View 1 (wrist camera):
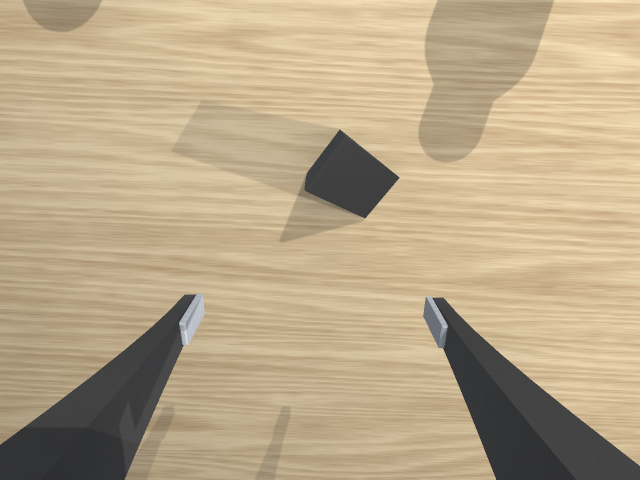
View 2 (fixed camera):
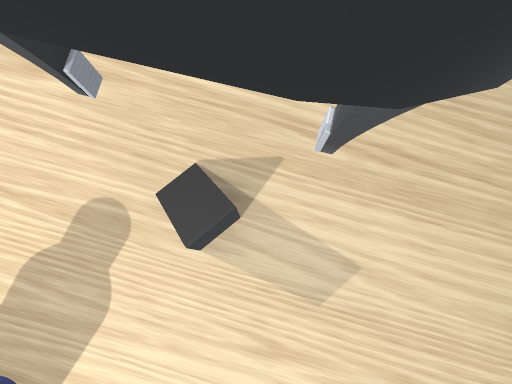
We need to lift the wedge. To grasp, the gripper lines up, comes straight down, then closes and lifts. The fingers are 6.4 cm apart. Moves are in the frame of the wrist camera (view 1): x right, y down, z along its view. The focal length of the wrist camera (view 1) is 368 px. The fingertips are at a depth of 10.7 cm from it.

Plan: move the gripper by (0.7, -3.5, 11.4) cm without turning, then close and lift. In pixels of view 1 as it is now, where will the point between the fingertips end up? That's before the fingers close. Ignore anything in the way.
(329, 212)

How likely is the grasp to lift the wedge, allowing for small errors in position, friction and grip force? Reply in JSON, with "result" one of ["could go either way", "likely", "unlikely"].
{"result": "unlikely"}

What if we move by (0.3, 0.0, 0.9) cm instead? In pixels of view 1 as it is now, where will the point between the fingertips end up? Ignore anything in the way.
(325, 299)

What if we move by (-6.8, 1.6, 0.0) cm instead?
(80, 359)
